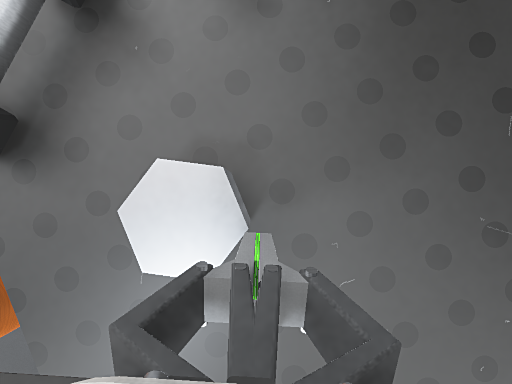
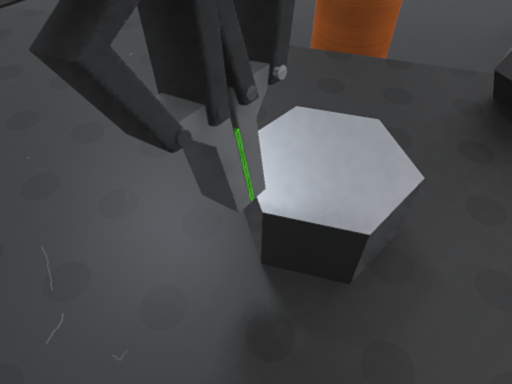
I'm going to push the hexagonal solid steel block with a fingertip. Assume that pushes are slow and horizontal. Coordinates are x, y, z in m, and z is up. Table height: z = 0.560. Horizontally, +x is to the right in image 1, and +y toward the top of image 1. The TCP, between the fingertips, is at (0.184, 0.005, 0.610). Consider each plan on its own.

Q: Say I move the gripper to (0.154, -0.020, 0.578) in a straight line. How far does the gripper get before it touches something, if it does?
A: About 0.018 m

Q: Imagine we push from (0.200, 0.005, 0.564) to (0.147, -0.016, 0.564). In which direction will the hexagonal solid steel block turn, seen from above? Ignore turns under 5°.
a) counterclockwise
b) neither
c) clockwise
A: c

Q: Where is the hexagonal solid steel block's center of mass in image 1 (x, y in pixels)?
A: (192, 216)
